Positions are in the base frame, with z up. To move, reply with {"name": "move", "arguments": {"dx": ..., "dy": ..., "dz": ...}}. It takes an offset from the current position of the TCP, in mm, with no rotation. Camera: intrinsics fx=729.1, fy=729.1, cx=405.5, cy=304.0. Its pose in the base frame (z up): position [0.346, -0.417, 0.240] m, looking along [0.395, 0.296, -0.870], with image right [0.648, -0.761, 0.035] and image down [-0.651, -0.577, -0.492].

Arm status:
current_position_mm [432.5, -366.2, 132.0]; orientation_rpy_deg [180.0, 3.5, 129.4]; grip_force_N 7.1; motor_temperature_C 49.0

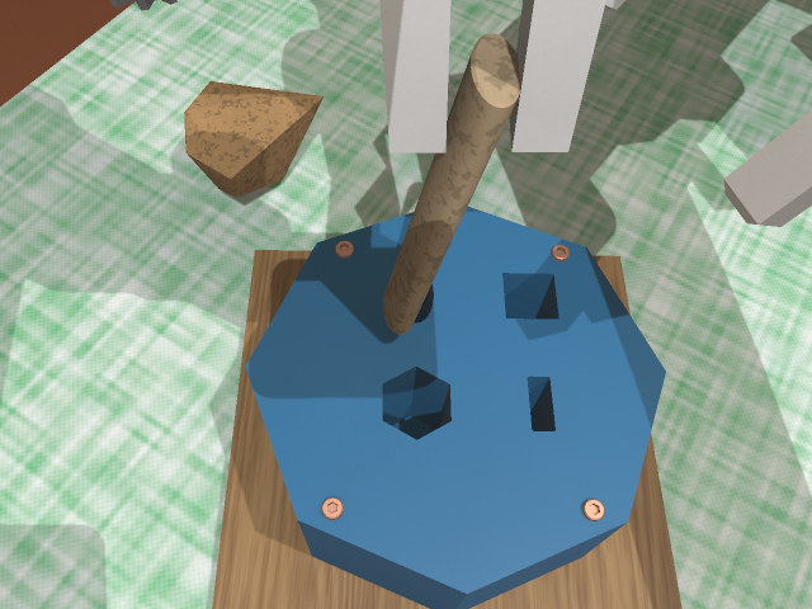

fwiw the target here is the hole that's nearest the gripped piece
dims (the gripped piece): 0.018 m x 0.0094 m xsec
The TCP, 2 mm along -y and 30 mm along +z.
{"name": "move", "arguments": {"dx": 0.0, "dy": -2.0, "dz": 30.0}}
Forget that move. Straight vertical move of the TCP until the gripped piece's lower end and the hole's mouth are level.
{"name": "move", "arguments": {"dx": 0.0, "dy": 0.0, "dz": -8.9}}
